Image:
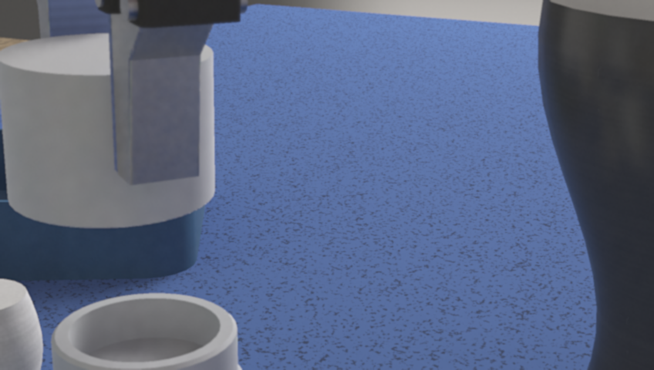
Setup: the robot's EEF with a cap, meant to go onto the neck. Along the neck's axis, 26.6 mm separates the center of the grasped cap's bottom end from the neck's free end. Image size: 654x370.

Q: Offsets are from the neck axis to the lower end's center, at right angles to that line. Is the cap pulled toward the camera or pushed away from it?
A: pushed

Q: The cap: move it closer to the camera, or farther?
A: Closer

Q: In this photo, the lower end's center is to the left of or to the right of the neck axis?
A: Left

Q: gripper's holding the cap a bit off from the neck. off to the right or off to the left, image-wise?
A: to the left

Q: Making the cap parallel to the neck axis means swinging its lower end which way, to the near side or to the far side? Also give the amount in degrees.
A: Near side, 1°

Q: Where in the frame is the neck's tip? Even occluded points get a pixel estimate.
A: x=145, y=328

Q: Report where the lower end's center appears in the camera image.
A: x=113, y=193

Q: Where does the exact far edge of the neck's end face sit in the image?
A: x=142, y=293

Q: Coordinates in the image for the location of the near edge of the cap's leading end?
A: x=113, y=228

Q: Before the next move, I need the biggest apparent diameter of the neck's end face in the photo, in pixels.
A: 179 px

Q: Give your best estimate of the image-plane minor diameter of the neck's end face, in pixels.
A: 74 px

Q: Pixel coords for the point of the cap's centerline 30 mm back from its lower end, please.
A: x=107, y=52

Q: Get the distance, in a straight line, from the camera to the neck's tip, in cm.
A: 22.9 cm

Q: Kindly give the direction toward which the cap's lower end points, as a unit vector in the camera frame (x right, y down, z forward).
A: [-0.02, 0.95, 0.31]

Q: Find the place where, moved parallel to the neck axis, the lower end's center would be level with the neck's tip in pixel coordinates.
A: x=119, y=308

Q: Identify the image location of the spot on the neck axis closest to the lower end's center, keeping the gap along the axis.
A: x=139, y=208

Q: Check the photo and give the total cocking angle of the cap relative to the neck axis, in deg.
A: 1°
